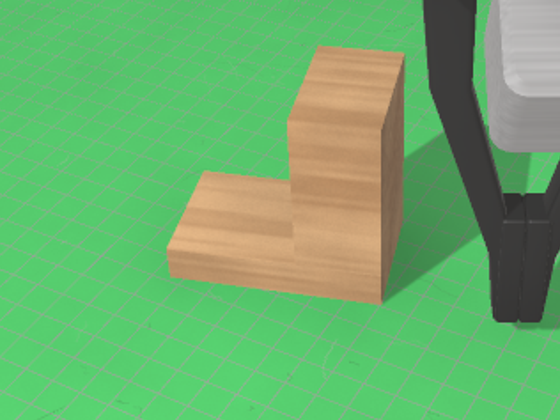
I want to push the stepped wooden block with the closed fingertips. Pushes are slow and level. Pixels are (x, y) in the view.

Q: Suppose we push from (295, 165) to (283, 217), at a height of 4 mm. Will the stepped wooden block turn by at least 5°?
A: Yes.
